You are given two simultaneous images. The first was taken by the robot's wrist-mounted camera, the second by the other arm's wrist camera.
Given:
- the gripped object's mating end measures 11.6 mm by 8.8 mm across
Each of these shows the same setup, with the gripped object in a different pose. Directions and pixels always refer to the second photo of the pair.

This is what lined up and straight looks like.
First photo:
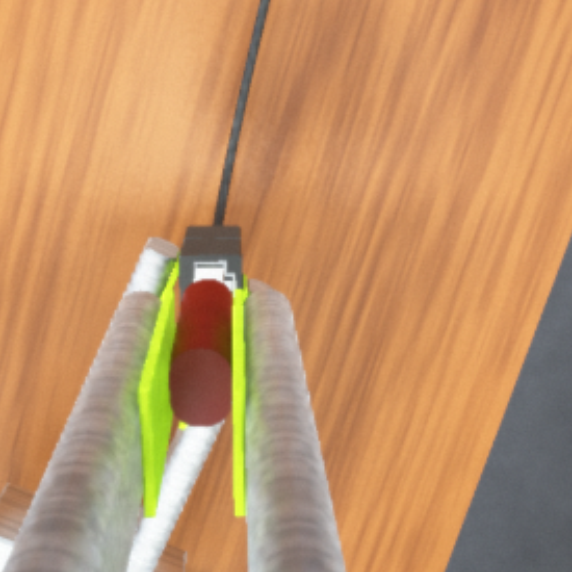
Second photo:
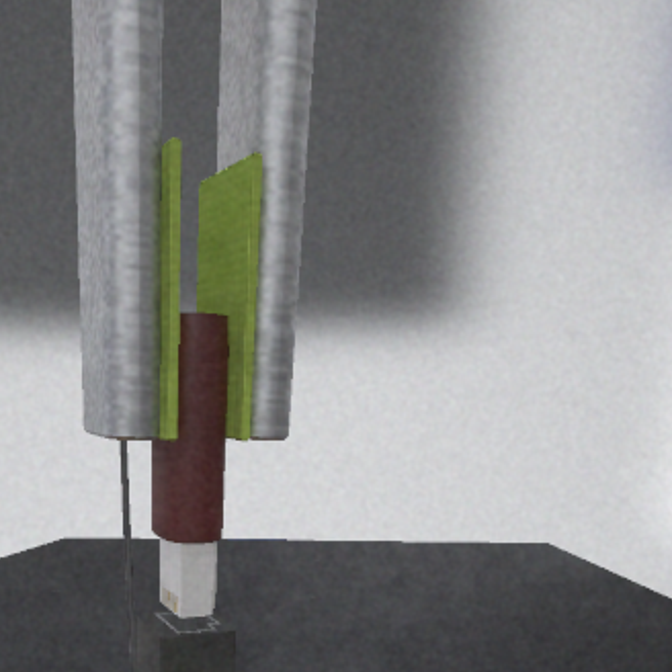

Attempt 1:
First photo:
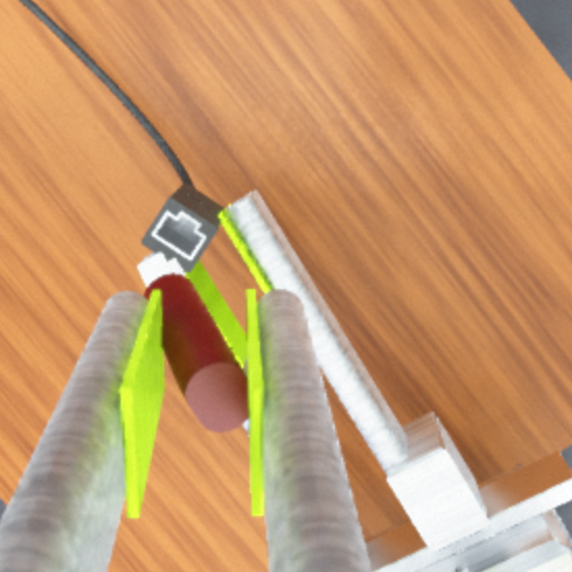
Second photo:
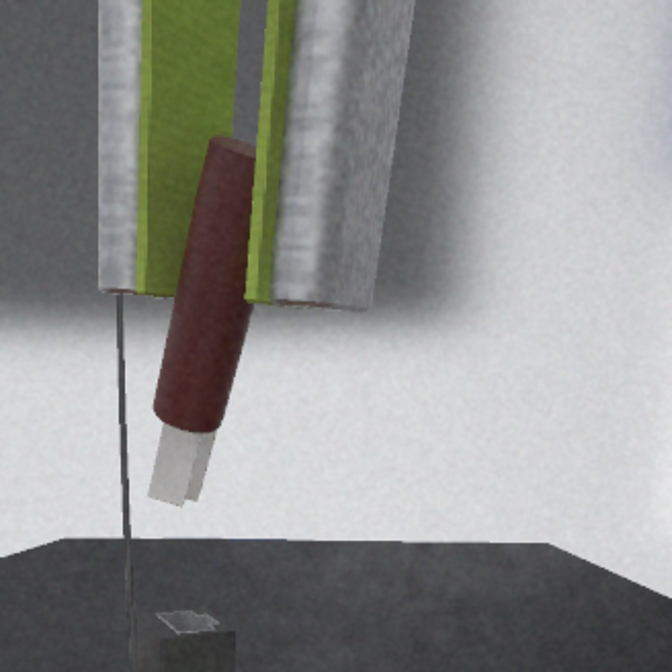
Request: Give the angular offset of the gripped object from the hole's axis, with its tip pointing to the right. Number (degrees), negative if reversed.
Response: -12

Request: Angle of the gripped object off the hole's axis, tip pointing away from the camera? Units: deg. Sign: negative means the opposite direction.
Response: 21

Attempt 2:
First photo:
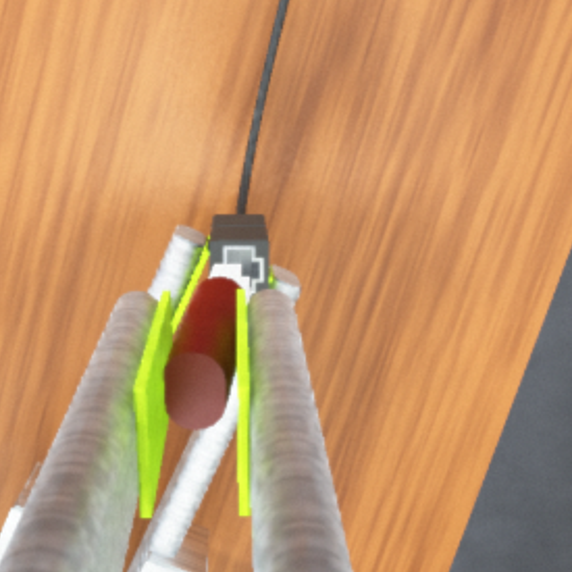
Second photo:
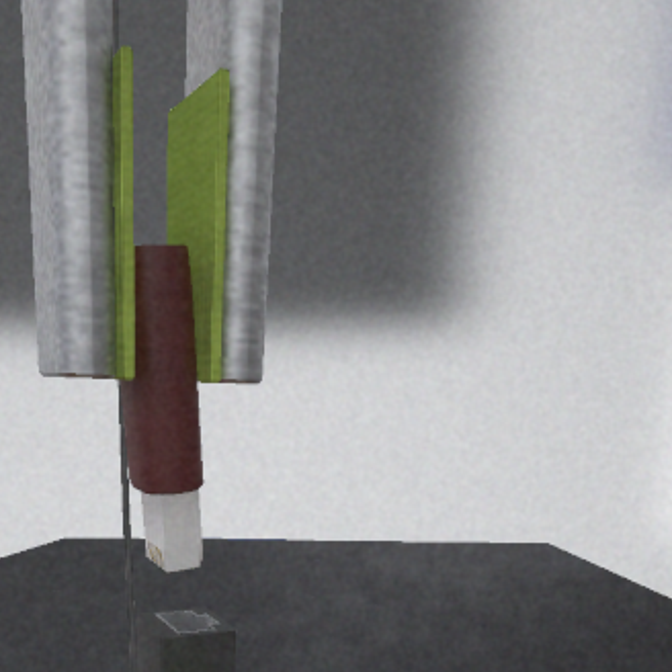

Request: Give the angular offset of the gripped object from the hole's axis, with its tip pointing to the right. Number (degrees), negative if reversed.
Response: 5

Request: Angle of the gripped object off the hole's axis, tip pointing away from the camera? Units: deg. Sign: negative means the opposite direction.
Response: 4

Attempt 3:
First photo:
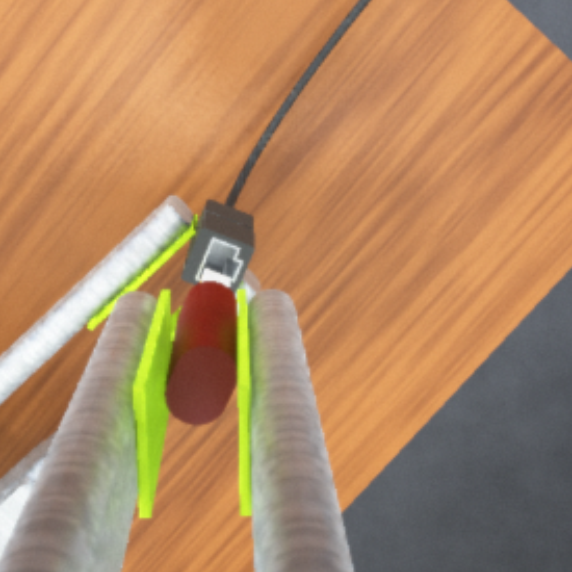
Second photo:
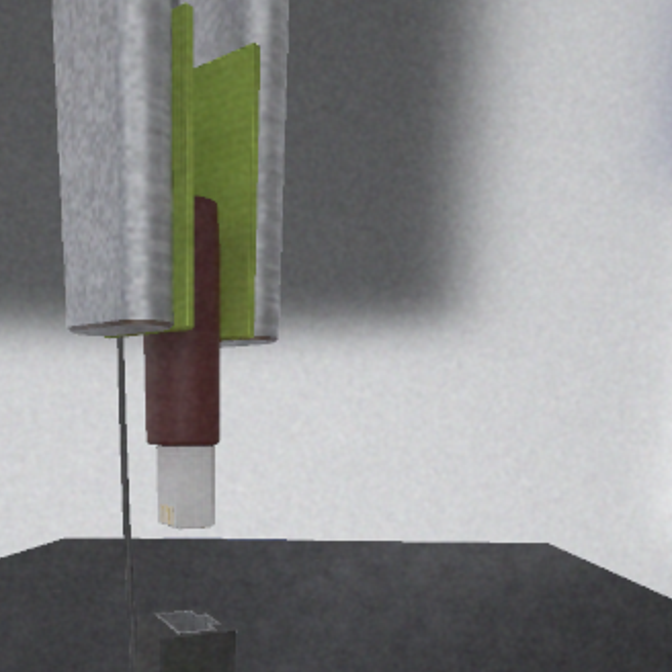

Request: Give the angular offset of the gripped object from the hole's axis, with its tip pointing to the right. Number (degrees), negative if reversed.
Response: 2

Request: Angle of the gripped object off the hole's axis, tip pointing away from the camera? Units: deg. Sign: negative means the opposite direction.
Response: -4

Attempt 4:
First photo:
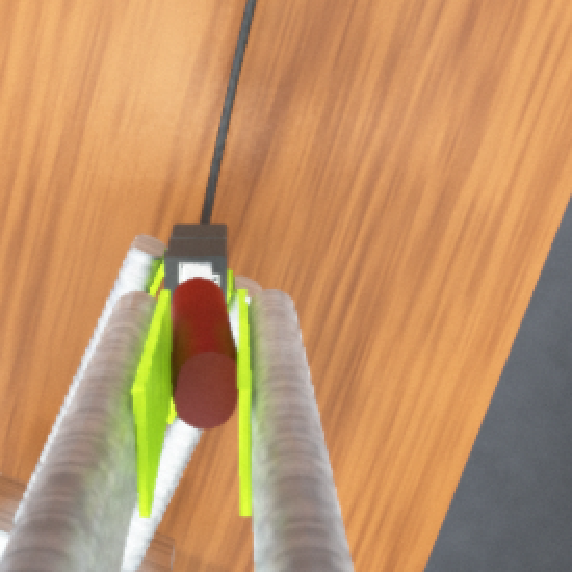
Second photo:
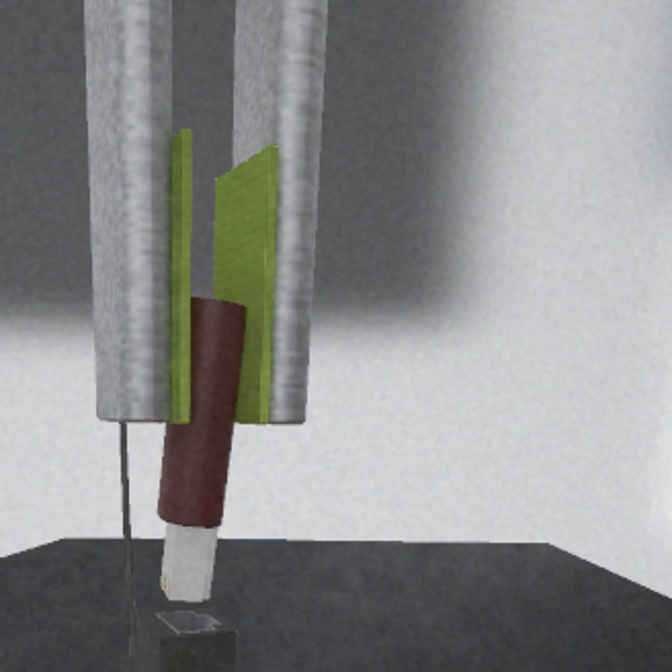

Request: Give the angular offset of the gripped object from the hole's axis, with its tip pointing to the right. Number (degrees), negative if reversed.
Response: -5

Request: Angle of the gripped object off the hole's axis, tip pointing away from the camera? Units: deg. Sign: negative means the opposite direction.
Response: -3

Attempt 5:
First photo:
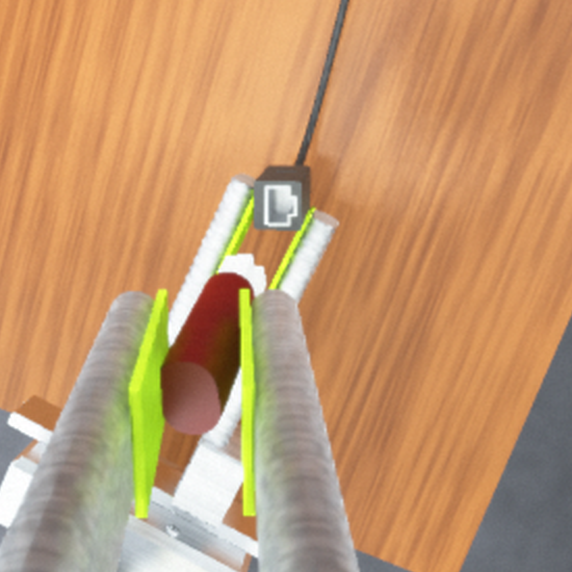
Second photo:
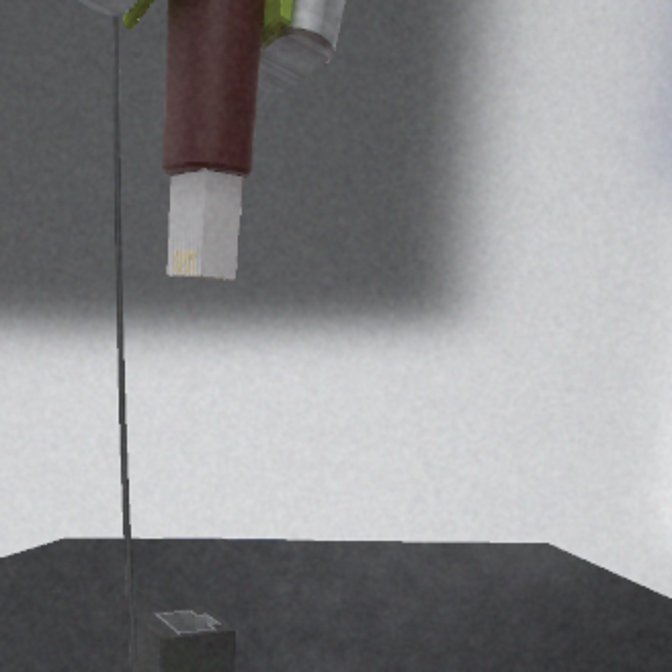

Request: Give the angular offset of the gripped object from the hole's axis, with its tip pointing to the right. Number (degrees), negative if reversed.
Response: -2

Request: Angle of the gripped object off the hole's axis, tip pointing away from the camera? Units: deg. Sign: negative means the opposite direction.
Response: 6
